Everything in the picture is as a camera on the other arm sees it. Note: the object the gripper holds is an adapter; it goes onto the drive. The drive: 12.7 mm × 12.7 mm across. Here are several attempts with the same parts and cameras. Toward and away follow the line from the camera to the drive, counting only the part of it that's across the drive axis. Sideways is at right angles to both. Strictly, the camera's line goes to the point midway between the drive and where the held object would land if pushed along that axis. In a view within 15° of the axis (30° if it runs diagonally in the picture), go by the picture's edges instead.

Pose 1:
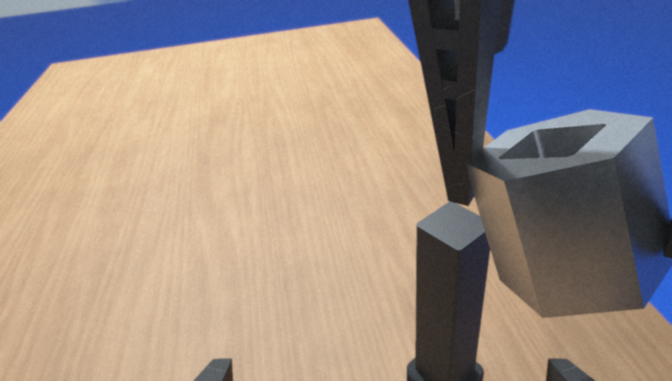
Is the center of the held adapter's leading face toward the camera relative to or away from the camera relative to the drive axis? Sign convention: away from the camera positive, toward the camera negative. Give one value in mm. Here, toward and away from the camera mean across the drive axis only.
-13.1
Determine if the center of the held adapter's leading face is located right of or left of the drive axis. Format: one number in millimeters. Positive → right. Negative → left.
25.4
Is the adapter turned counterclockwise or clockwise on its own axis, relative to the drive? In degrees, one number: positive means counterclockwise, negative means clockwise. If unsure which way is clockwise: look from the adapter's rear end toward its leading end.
4

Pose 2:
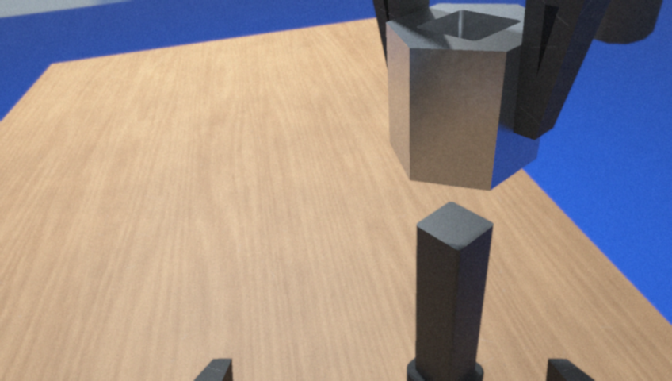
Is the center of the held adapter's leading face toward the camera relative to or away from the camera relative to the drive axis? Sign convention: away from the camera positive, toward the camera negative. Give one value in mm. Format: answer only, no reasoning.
0.0
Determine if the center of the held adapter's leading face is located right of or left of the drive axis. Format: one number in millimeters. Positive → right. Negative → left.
0.0
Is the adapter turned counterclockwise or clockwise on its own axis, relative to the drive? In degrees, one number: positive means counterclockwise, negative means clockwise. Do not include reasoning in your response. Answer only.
0

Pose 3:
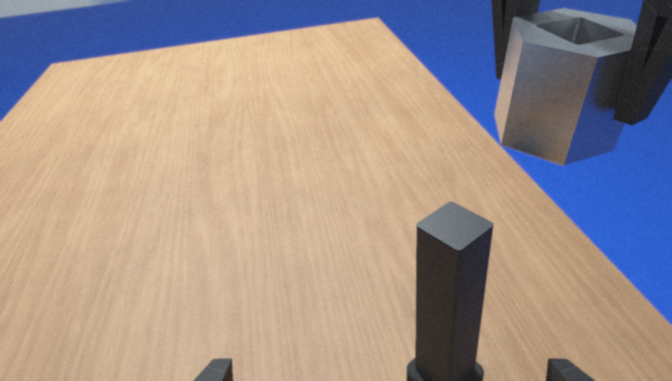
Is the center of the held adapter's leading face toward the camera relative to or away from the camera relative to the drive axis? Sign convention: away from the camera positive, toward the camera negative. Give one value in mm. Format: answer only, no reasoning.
28.9
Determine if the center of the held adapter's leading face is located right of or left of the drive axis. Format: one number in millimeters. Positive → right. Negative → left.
18.6
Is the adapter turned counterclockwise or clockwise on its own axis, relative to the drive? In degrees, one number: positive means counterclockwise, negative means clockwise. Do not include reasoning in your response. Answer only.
-18

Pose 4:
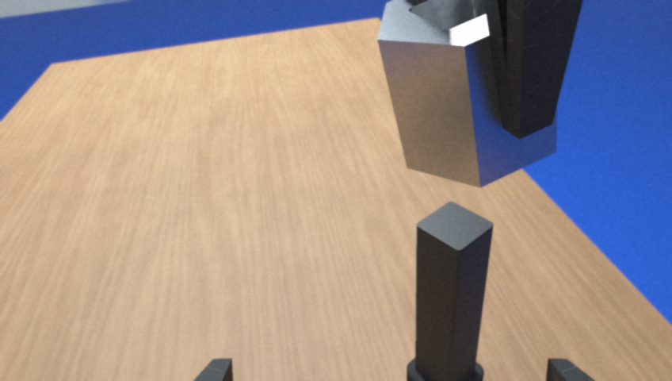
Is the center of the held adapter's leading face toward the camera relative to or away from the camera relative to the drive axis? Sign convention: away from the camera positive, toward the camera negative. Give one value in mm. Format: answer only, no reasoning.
-4.4
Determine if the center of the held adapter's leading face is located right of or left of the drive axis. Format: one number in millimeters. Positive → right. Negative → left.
3.1
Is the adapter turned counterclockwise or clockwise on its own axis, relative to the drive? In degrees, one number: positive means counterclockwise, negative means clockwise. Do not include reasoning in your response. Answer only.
-21

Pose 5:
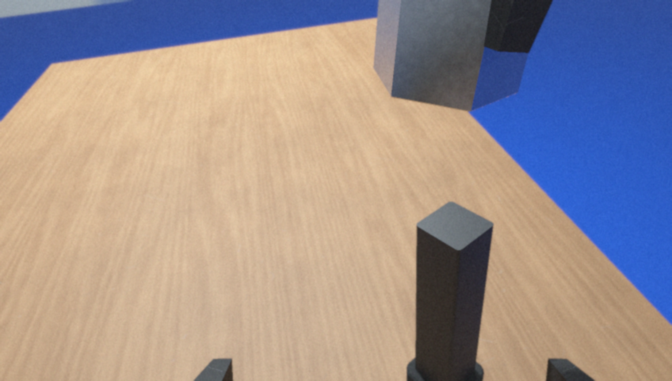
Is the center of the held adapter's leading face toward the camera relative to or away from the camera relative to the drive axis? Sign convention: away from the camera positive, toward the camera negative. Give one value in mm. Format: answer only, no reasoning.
6.9
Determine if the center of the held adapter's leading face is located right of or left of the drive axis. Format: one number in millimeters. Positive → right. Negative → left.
-4.1
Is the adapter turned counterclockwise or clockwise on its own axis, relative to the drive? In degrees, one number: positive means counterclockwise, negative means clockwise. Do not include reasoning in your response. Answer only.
0

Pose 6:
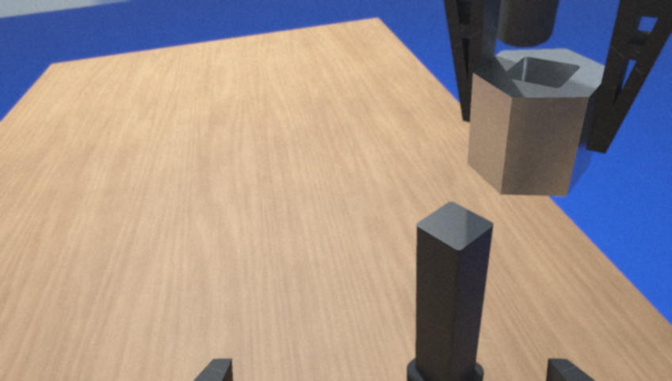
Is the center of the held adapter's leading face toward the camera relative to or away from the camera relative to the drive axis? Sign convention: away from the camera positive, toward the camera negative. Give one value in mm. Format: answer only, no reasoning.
25.4
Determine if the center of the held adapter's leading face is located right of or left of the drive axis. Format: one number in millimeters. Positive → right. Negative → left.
14.8
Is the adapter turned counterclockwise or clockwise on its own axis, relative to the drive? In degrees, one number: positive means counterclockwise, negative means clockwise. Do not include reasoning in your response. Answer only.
9

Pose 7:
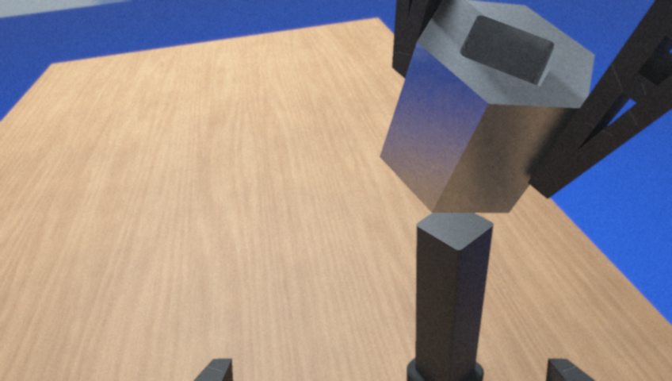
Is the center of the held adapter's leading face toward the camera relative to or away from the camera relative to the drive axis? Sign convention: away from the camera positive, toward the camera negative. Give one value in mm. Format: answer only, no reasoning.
-5.6
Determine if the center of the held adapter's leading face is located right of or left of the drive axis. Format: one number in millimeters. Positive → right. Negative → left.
-1.2
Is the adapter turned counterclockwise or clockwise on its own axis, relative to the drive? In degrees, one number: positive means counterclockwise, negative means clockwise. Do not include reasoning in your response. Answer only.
27

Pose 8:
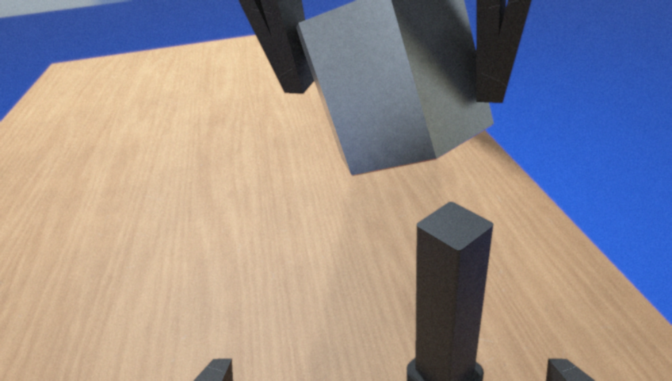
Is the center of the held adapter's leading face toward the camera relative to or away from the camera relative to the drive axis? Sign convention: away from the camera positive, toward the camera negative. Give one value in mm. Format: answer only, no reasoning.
-9.9
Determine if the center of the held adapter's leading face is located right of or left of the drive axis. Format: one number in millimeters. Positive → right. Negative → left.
-9.0
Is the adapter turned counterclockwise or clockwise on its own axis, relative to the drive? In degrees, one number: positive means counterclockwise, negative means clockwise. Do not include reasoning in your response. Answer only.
1
